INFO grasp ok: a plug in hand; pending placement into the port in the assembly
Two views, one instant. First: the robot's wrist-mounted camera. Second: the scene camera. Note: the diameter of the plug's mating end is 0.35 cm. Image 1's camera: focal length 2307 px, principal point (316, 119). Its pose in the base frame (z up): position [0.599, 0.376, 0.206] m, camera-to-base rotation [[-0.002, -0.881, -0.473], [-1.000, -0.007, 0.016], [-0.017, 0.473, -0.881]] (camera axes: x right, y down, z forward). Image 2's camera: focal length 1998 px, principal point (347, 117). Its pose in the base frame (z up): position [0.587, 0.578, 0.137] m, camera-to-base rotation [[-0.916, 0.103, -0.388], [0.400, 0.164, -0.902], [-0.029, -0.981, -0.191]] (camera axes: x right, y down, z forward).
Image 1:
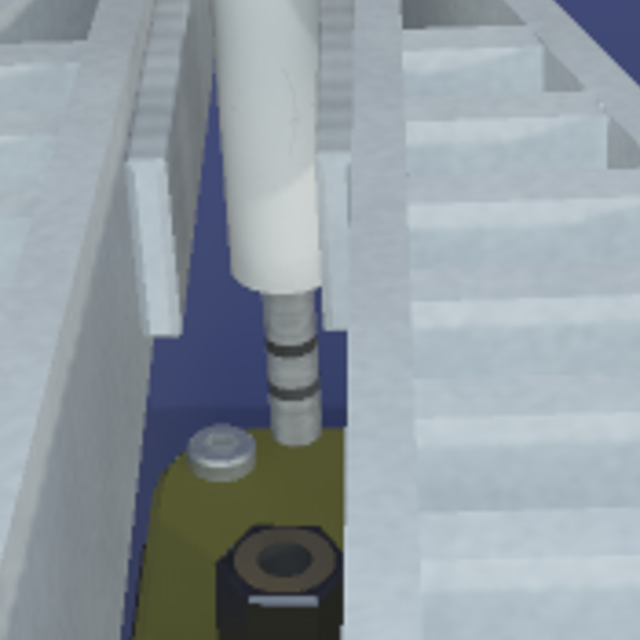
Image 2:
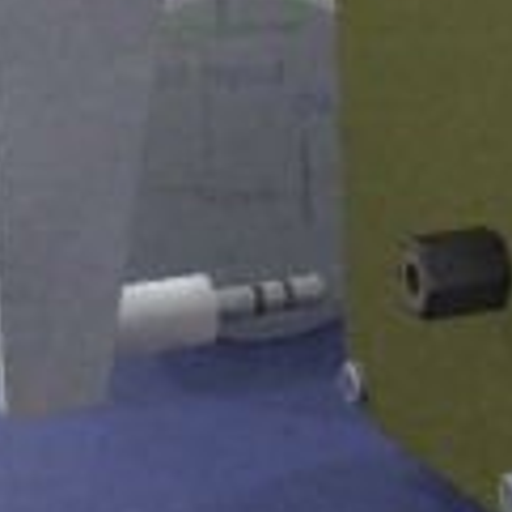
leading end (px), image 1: (297, 436)
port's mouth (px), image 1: (284, 559)
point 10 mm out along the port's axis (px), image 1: (283, 444)
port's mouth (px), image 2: (412, 279)
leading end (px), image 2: (322, 290)
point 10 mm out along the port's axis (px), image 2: (331, 291)
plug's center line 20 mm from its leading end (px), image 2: (153, 316)
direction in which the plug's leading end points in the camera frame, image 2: [0.90, -0.10, 0.43]
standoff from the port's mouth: 0.0107 m
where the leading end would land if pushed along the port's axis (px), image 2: (409, 277)
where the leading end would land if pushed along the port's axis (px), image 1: (298, 560)

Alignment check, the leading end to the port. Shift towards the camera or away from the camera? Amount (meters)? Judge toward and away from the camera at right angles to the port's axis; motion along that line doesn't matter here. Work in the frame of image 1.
away, 0.0001 m

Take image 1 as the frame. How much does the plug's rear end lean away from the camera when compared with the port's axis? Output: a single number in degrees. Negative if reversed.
0

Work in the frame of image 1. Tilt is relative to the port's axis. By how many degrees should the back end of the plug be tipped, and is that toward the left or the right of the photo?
3°, toward the right.

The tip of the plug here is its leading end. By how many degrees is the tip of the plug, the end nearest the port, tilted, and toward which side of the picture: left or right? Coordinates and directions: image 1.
3° to the right
